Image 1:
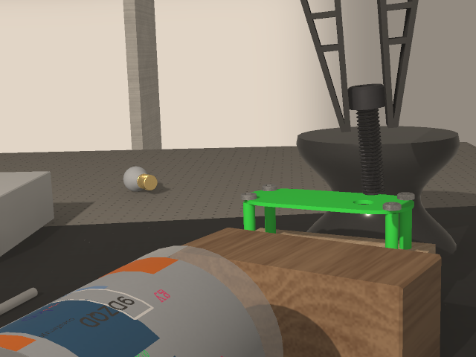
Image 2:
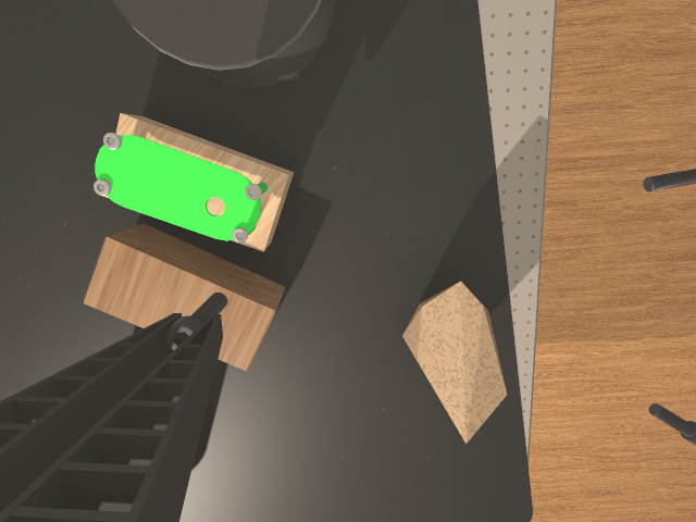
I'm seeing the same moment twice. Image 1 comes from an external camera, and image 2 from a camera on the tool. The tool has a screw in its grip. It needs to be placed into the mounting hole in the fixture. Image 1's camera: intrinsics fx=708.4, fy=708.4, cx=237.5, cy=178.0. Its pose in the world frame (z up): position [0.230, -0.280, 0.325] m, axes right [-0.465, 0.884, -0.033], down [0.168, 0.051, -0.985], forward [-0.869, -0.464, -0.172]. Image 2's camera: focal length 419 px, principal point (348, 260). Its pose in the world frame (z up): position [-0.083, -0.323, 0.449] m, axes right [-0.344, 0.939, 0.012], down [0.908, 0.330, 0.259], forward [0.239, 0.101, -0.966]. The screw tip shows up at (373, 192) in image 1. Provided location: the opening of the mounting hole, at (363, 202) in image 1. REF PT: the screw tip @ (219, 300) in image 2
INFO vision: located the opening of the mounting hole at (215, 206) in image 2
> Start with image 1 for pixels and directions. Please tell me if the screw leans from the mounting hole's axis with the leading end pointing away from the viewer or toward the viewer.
Away
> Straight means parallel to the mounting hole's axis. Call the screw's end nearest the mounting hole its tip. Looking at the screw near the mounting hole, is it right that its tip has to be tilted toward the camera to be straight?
Yes
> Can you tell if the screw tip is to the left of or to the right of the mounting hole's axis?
Right
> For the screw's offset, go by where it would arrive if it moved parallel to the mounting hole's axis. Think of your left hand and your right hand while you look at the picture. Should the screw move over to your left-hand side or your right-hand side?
It should move over to the left-hand side.
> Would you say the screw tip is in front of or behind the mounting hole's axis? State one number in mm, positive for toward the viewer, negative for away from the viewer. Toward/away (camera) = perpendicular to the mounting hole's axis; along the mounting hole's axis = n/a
39.3
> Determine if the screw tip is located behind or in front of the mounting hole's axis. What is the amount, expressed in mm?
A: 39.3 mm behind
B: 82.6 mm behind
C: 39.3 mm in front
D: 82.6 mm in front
C
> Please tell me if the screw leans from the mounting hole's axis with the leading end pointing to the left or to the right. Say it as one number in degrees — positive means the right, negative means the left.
4
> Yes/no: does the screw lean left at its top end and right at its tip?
yes
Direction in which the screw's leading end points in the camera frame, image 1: [0.11, 0.97, 0.20]
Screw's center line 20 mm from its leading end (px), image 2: (201, 319)
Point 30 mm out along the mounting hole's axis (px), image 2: (191, 217)
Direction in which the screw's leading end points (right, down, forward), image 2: [0.06, -0.29, 0.95]
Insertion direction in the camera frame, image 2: [-0.01, -0.26, 0.97]
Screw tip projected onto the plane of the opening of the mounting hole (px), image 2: (226, 291)
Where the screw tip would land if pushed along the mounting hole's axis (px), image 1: (373, 225)
